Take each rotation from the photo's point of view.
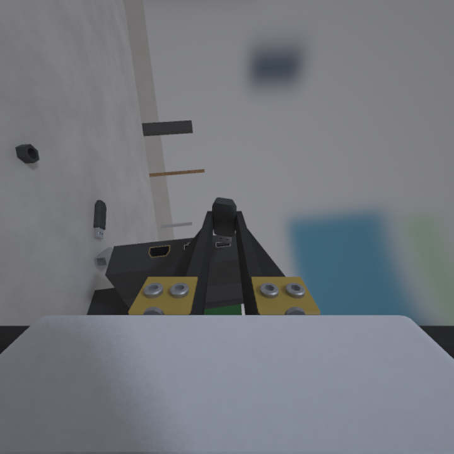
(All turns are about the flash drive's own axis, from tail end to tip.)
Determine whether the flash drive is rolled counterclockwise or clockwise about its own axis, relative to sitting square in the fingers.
clockwise
